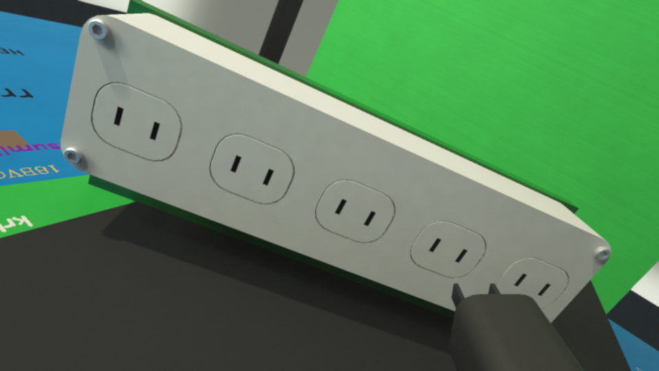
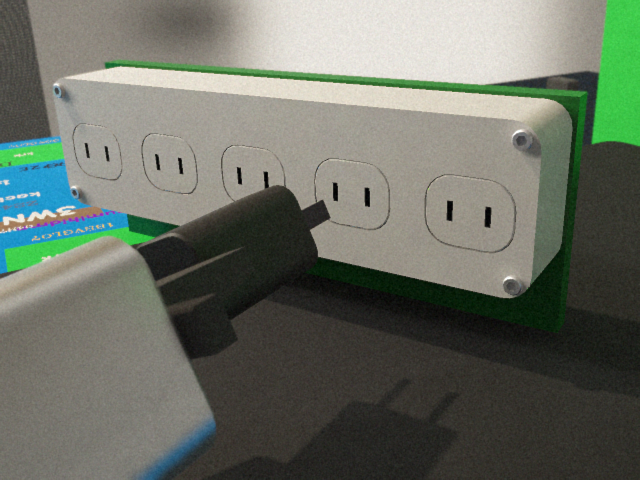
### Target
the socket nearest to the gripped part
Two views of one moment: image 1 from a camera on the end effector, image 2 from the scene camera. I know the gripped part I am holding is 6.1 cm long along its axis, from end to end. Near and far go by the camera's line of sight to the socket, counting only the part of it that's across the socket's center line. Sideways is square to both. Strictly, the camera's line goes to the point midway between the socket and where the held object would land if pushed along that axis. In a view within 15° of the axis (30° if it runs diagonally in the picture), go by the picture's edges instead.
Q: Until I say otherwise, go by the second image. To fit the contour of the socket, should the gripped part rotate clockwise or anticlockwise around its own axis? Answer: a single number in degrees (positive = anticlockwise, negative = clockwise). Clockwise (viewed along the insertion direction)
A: -25

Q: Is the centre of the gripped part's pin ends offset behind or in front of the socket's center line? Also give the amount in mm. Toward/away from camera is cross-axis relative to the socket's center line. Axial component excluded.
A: in front, 1.0 mm

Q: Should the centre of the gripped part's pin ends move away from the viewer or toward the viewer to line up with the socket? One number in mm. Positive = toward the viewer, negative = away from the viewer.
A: -1.0
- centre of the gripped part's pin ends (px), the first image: (472, 289)
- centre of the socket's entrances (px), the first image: (448, 250)
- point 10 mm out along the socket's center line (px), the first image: (455, 265)
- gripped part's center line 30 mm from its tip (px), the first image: (508, 360)
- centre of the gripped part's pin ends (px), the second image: (310, 214)
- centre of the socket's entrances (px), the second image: (351, 194)
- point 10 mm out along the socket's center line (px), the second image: (335, 203)
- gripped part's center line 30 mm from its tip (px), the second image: (251, 246)
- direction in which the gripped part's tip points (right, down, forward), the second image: [0.55, -0.33, 0.76]
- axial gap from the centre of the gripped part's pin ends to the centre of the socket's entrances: 25.6 mm
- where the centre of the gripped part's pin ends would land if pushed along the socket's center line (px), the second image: (352, 191)
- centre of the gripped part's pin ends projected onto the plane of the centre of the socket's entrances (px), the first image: (450, 248)
